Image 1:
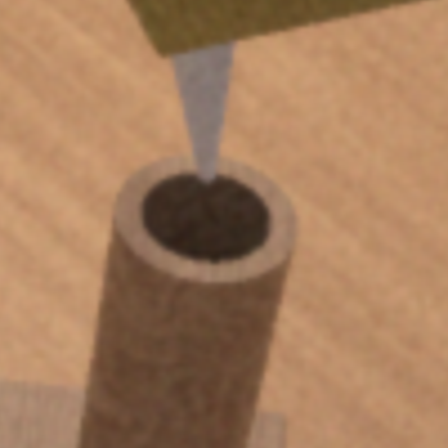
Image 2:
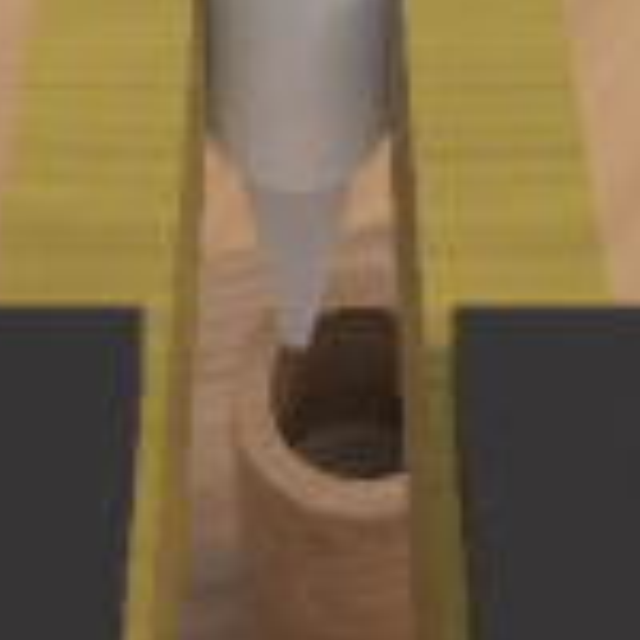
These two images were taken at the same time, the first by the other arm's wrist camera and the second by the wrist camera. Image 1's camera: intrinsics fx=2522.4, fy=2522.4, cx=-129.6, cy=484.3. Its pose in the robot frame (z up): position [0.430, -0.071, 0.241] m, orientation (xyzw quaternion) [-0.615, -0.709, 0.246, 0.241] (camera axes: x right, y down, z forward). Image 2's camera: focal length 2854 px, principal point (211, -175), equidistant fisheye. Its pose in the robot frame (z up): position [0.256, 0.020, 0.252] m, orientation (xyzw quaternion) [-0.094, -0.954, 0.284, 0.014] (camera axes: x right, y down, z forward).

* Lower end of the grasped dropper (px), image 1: (207, 175)
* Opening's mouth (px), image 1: (206, 216)
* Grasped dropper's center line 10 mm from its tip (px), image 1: (203, 95)
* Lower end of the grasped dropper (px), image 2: (296, 338)
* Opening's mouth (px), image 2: (363, 392)
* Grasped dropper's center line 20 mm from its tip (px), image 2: (297, 166)
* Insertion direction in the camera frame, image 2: [0.03, 0.54, 0.84]
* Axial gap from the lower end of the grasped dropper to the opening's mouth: 10 mm
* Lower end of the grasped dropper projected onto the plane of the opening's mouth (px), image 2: (296, 390)
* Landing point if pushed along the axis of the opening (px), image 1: (193, 246)
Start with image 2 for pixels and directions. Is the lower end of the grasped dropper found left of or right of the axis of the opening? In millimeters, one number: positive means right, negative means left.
-5
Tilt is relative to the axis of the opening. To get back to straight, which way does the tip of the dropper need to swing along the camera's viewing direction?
Away from the camera
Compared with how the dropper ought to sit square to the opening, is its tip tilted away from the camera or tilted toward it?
Toward it
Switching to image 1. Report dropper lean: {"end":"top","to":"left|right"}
{"end":"top","to":"left"}
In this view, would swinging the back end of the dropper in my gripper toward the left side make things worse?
Yes
